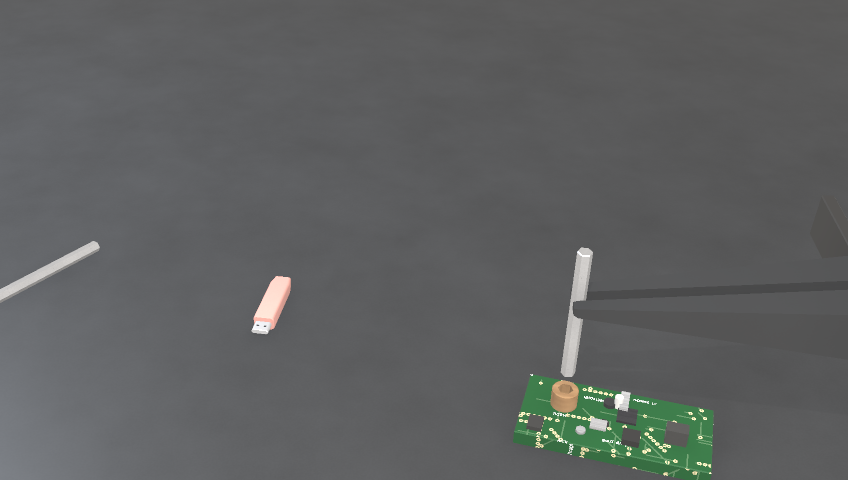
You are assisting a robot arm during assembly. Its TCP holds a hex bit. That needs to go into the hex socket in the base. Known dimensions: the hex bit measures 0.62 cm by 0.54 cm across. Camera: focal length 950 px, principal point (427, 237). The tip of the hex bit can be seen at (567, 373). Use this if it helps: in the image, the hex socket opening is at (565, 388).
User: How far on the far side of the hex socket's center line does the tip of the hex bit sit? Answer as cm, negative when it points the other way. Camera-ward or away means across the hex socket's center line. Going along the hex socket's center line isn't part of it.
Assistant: -0.02
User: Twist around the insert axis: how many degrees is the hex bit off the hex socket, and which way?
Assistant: 14°, counterclockwise
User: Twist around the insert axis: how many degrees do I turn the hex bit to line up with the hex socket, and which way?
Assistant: 14°, clockwise
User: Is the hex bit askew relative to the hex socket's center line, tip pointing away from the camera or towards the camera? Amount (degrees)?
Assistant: away, 5 degrees
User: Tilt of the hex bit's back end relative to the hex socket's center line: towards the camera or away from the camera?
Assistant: towards
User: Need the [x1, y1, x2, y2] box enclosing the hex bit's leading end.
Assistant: [560, 368, 574, 377]
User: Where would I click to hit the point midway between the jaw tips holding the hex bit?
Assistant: (572, 300)
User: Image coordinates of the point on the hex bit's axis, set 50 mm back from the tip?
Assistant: (580, 284)
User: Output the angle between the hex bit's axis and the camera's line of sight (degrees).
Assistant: 45 degrees
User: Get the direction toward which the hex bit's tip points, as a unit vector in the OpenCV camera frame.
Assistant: [-0.01, 0.80, 0.61]
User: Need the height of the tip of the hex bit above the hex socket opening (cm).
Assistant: 0.90 cm
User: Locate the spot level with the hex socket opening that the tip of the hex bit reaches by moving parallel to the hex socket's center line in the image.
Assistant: (565, 389)
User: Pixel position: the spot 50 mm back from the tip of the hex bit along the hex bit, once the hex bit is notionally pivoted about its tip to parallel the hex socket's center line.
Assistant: (580, 277)
